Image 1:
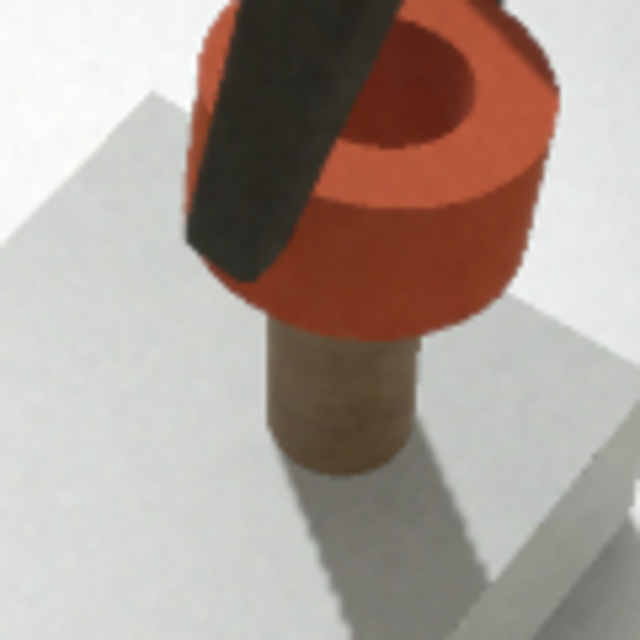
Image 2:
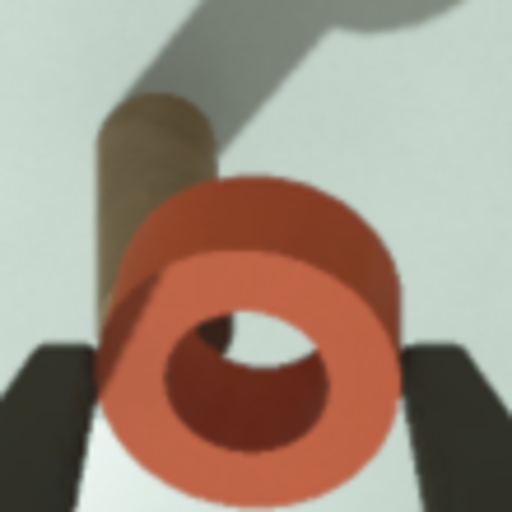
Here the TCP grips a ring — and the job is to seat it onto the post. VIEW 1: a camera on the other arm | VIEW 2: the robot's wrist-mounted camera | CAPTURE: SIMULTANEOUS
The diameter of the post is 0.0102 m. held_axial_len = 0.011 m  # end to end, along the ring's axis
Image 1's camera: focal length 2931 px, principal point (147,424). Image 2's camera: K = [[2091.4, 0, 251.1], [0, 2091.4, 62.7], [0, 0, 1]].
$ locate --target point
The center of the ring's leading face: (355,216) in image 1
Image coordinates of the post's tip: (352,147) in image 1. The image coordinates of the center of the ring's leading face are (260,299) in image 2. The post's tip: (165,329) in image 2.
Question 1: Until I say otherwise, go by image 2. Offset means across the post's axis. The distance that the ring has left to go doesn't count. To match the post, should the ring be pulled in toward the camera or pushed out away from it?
Pushed out

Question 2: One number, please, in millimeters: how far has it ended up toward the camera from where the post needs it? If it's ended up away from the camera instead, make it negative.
+3.8 mm

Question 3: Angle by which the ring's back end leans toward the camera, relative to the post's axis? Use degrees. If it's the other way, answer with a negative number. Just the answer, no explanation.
1

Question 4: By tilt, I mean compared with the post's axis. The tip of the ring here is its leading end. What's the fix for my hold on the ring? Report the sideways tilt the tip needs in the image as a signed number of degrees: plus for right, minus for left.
-9°

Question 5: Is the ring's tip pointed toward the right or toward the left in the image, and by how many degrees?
Toward the right, 9°

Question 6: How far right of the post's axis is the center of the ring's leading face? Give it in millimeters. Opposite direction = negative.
6.9

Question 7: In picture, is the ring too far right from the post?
Yes
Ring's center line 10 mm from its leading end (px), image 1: (377,89)
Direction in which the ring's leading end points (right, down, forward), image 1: [-0.07, 0.66, 0.75]
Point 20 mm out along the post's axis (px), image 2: (174,499)
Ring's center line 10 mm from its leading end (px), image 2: (247,378)
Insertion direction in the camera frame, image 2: [-0.07, -0.43, 0.90]
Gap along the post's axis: 3.3 mm
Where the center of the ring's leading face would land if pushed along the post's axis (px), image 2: (256,275)
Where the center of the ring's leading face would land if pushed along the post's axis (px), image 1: (353,251)

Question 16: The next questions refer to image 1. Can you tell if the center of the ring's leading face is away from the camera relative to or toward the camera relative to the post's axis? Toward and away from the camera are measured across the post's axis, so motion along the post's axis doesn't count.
Toward

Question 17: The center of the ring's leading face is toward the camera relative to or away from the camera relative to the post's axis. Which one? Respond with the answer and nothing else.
Toward

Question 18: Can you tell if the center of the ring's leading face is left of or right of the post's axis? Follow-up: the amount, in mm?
Right, 0.3 mm

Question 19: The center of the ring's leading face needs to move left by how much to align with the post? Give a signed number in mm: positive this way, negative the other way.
0.3
